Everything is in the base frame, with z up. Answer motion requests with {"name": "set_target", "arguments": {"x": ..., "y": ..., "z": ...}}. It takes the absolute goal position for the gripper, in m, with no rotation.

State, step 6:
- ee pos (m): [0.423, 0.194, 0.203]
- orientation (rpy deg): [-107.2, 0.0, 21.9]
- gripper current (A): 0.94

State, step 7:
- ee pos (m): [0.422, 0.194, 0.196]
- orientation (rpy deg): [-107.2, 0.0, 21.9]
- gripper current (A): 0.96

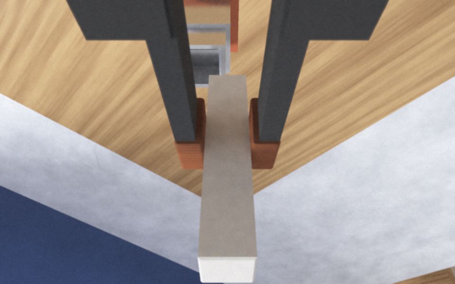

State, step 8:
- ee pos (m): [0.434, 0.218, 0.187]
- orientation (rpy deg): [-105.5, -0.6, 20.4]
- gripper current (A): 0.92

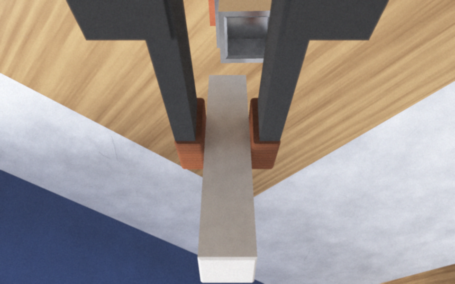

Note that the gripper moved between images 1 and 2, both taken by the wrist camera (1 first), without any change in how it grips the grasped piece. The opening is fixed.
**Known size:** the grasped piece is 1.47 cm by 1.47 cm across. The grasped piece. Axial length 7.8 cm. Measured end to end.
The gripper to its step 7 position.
{"name": "set_target", "arguments": {"x": 0.422, "y": 0.194, "z": 0.196}}

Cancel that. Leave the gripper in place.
{"name": "set_target", "arguments": {"x": 0.434, "y": 0.218, "z": 0.187}}
